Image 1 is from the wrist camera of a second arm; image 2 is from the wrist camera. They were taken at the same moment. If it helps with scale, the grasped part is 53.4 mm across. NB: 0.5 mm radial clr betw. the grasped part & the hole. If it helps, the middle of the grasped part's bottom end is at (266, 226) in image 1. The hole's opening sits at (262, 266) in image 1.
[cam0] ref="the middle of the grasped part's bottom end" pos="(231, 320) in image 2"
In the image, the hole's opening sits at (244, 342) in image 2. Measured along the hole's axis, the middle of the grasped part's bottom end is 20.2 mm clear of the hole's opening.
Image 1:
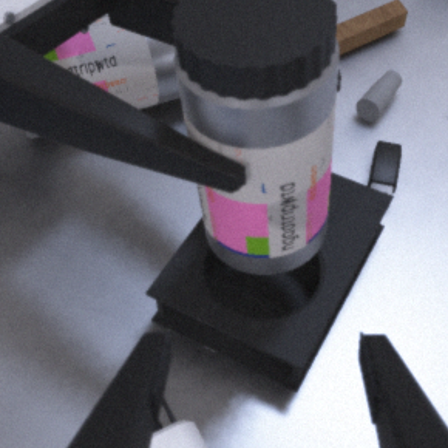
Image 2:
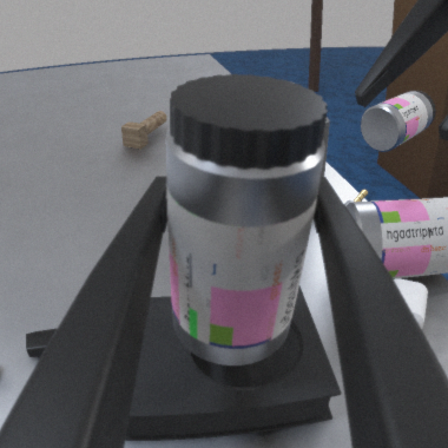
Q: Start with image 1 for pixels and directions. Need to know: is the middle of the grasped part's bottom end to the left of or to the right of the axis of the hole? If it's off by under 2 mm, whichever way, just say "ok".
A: ok
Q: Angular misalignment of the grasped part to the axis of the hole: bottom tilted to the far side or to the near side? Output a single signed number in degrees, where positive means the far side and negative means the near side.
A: +1
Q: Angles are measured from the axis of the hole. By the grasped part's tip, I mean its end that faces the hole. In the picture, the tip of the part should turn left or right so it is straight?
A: left
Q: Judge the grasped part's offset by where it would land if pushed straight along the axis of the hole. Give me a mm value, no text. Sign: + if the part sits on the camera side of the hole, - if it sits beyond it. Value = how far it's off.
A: -7
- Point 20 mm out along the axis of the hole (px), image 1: (263, 240)
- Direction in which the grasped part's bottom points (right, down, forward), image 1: [0.06, 0.56, 0.83]
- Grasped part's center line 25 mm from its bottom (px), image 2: (234, 283)
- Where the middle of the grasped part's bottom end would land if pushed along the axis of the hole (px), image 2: (231, 347)
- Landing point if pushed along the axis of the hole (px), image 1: (264, 253)
